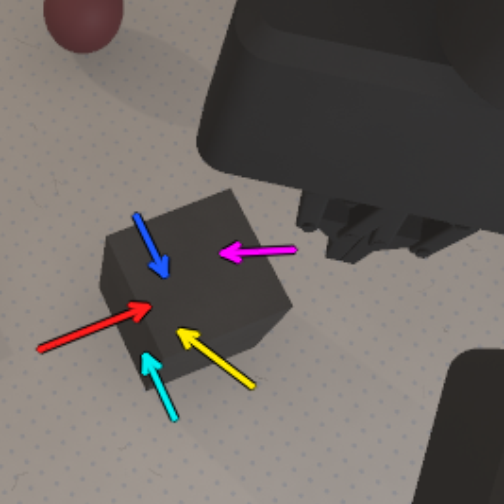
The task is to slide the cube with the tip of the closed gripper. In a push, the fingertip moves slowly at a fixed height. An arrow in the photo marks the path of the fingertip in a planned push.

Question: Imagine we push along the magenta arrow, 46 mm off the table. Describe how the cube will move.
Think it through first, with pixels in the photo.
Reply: The push goes from (293, 249) to (223, 253).
In the photo, it goes mostly left.
The center of mass is at (185, 295). Projected to the push's height, it's at (190, 285).
The push's line passes above the center of mass.
Pushing left, above the center of mass, turns it counterclockwise.
Answer: It slides, and turns counterclockwise by about 30° (seen from above).
